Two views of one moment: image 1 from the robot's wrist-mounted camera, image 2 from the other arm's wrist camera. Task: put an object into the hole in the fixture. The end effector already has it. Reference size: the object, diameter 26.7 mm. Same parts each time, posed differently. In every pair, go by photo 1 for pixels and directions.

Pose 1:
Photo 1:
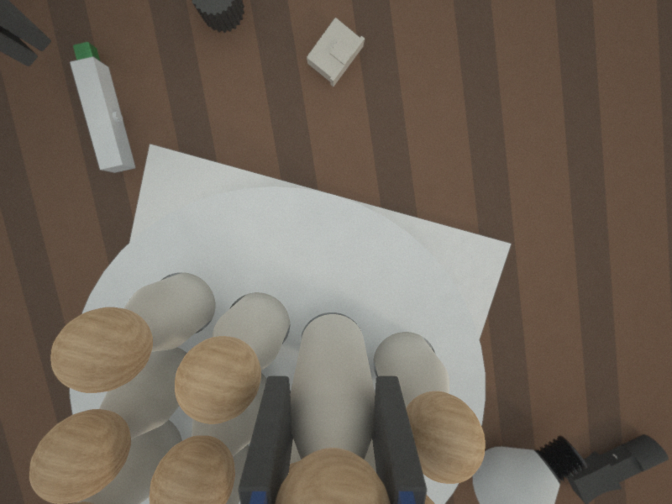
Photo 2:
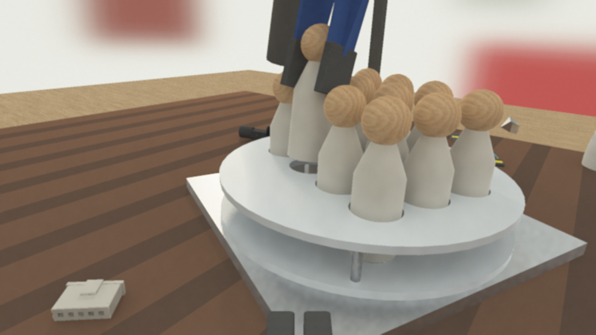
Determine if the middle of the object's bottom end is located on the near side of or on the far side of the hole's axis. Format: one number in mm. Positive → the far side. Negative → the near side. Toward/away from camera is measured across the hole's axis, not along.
-3.1

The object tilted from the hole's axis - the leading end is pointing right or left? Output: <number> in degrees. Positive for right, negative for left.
0

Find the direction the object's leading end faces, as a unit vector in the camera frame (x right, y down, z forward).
[0.00, -0.20, 0.98]

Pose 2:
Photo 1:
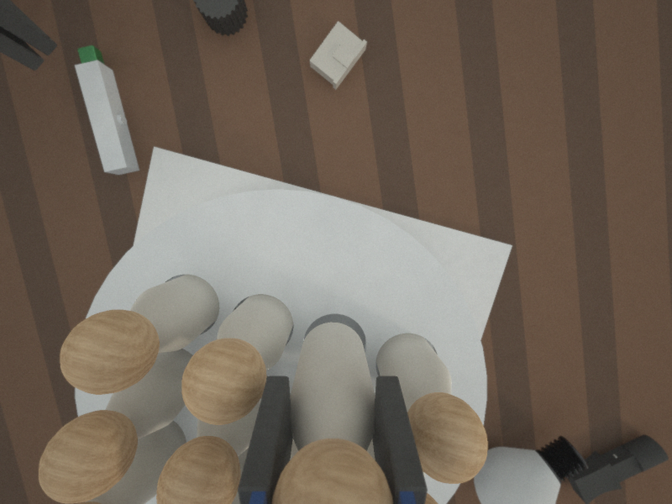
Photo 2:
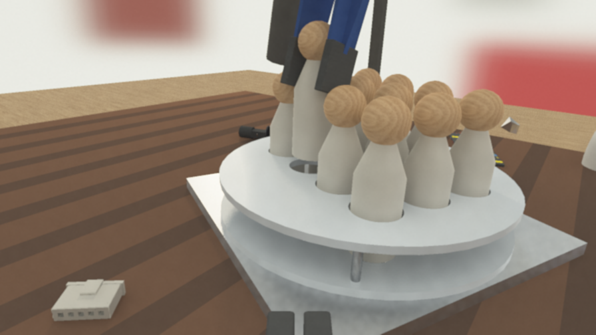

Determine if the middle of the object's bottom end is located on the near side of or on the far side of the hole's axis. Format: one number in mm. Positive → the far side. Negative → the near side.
-0.1

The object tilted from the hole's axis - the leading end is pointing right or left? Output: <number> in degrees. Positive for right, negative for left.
0

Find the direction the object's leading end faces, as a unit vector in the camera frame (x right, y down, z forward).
[0.00, -0.11, 0.99]

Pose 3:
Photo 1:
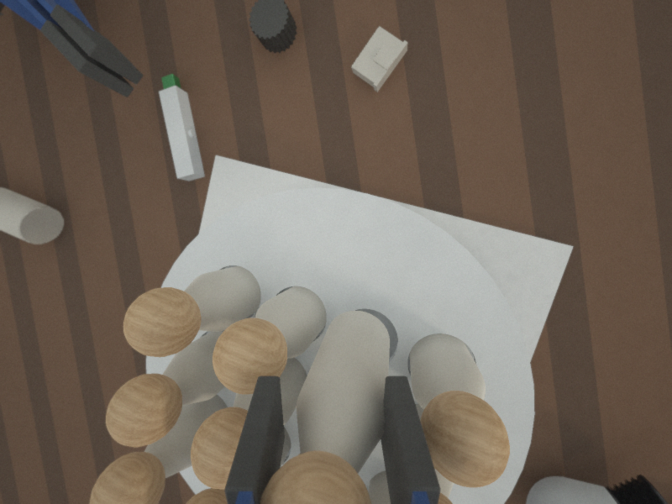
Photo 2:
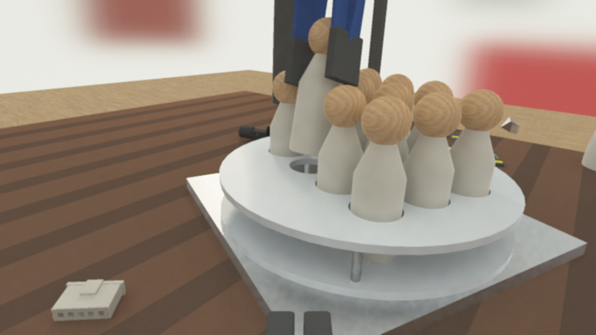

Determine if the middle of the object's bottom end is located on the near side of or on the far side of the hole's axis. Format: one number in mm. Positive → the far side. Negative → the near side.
-3.3

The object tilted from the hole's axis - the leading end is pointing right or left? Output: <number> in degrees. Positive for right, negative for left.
-4

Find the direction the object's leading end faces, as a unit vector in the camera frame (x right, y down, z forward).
[0.20, -0.24, 0.95]

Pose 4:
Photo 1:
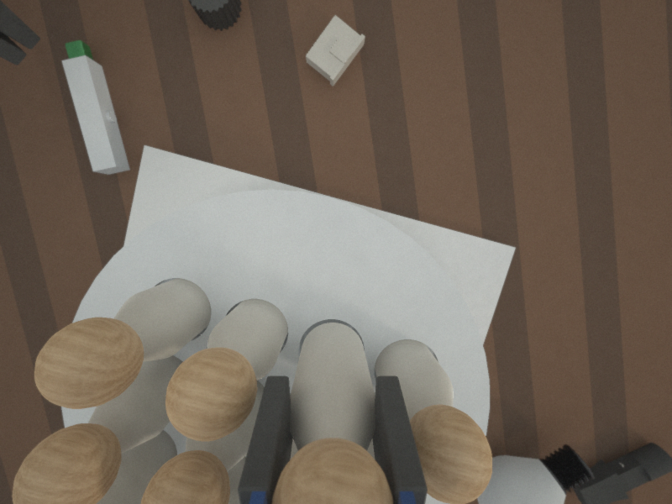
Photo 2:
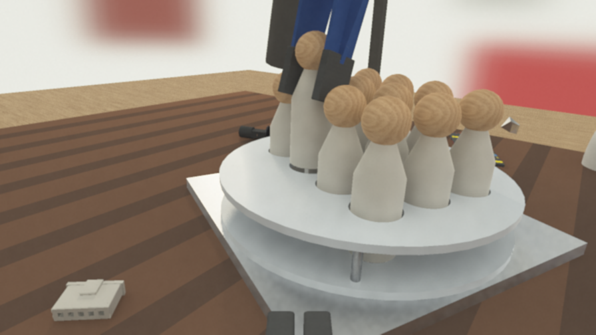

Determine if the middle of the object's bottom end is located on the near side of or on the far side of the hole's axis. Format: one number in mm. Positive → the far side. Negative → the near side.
-0.6

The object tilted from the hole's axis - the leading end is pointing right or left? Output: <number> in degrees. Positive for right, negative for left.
0

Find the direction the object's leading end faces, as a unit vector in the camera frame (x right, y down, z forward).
[0.00, -0.10, 0.99]

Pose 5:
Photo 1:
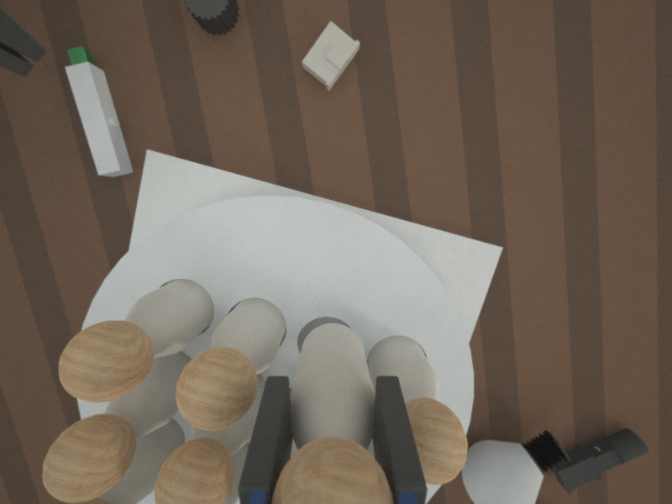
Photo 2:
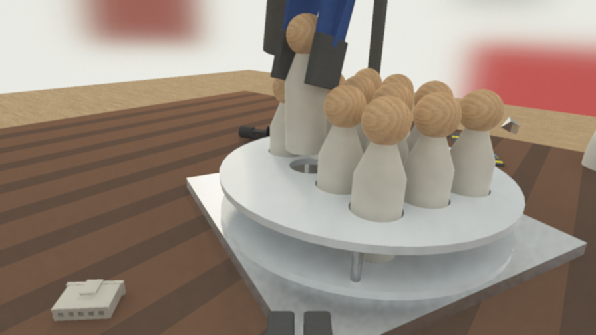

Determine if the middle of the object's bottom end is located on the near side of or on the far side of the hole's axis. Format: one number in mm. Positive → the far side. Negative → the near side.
-2.7

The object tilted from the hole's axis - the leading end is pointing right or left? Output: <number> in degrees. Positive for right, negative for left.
0

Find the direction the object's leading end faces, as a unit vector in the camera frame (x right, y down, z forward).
[0.00, -0.09, 1.00]
